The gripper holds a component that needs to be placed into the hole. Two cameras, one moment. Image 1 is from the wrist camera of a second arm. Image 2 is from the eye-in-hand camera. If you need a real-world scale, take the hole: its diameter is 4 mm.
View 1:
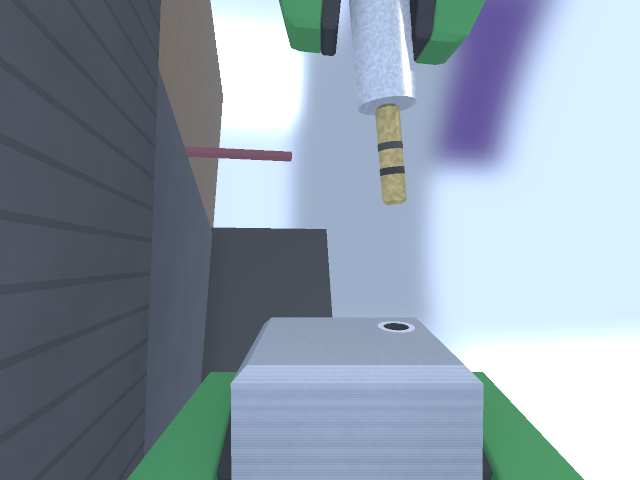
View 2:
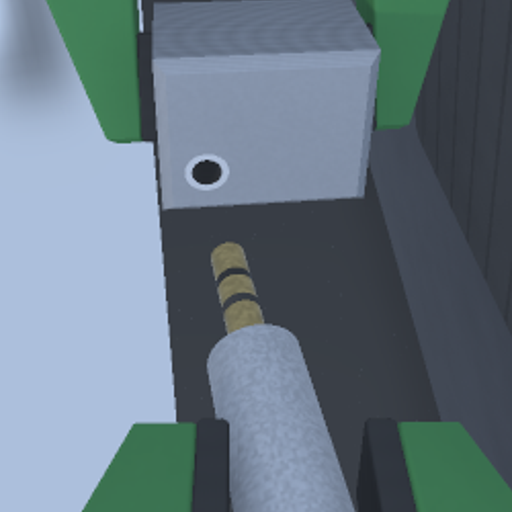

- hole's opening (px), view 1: [396, 326]
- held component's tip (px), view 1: [394, 204]
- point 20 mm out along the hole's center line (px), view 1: [396, 198]
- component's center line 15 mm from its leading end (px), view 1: [386, 99]
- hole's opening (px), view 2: [207, 172]
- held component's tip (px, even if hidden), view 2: [226, 252]
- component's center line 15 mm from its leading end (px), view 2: [256, 368]
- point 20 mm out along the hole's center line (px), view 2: [217, 285]
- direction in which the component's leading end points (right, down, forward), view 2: [-0.19, -0.49, 0.85]
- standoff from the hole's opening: 18.9 mm
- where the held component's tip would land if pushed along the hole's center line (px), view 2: [214, 150]
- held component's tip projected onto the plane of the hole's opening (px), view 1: [394, 333]
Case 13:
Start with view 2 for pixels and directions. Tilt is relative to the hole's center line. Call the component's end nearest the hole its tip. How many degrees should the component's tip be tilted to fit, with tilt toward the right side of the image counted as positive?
5°
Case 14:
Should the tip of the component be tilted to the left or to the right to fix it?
The tip should be tilted to the right.
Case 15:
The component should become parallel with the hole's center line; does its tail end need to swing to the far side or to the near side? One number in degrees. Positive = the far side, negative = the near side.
1
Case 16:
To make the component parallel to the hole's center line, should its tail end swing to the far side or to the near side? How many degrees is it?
1° to the far side
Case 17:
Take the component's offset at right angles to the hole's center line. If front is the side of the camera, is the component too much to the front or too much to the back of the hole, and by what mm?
Too much to the front, 3.3 mm.
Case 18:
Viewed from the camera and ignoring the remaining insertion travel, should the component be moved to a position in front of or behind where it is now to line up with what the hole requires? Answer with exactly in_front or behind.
behind
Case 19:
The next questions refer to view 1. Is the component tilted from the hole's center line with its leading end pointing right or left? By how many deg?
5° right
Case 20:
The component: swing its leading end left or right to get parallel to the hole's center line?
left
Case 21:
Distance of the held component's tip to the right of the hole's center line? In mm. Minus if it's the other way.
-0.3
